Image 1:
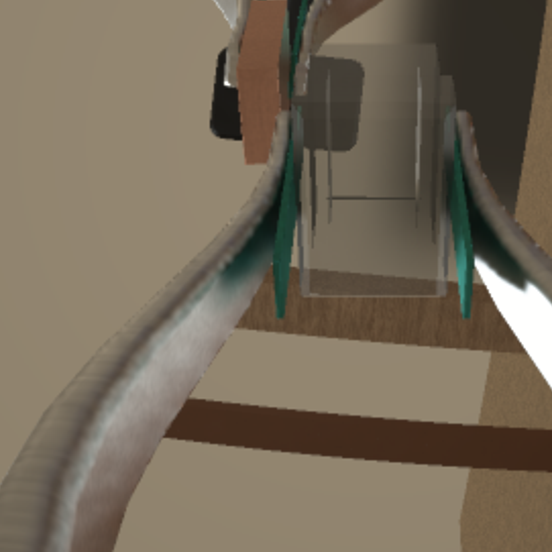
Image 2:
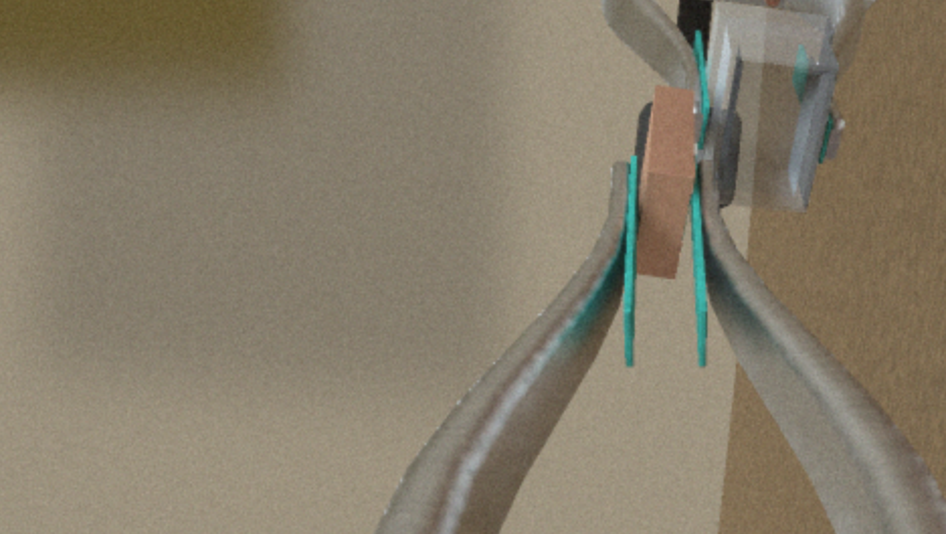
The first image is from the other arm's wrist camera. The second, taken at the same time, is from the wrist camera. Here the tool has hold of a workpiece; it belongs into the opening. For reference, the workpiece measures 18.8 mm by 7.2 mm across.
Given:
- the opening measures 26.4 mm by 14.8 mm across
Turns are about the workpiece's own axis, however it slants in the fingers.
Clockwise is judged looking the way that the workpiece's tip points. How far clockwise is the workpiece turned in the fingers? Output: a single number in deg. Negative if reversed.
9
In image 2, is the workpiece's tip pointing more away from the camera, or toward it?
away
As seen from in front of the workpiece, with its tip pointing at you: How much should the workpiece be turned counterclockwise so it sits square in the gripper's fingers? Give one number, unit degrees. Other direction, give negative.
-9
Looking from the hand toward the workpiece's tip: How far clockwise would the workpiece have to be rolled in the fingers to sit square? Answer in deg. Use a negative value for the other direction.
-9
